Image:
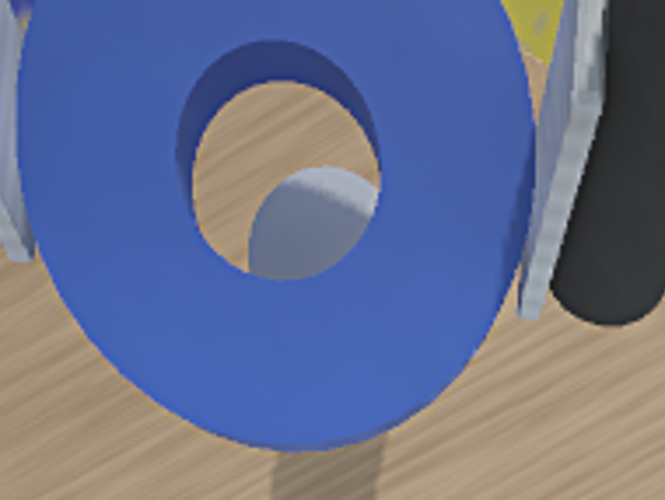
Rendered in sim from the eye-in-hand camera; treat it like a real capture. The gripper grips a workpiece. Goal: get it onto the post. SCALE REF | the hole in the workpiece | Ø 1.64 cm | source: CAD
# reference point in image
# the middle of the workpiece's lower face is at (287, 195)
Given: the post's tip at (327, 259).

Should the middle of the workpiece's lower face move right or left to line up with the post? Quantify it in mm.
2.2 mm right
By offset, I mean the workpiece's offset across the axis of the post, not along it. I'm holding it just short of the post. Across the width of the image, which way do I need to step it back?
To the right.
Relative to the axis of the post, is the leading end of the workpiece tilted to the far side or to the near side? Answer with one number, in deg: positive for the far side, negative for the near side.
0
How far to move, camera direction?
2.3 mm toward the camera.
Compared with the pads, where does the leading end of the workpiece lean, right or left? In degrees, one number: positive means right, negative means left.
0
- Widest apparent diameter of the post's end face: 181 px
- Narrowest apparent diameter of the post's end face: 157 px
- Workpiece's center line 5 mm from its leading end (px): (280, 171)
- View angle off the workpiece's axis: 19°
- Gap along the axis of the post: 11.5 mm
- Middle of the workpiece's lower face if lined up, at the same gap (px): (318, 217)
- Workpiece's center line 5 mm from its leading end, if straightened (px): (280, 171)
